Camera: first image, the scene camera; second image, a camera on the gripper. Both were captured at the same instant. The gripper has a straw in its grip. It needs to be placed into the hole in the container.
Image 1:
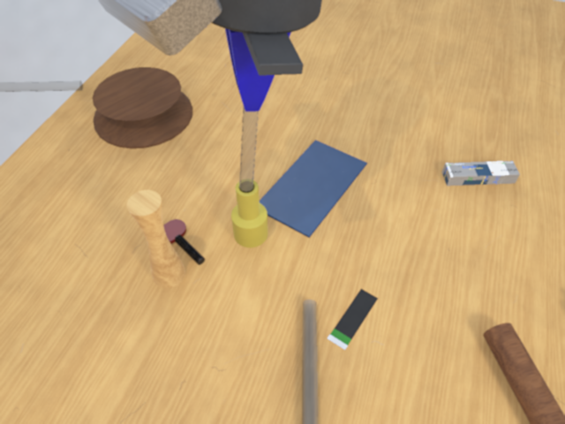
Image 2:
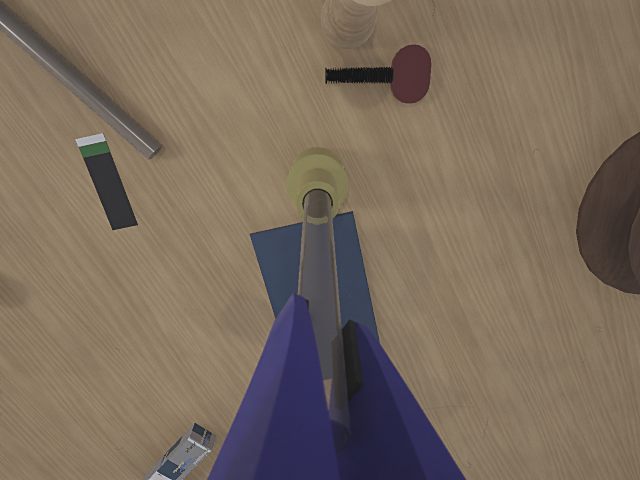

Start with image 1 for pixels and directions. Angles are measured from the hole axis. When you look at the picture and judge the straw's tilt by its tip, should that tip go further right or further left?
The tip should go further right.

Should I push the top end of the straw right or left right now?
Left

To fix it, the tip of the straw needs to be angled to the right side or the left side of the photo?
It needs to be angled to the right side.

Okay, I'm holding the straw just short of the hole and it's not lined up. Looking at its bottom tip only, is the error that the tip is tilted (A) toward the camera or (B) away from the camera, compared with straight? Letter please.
A
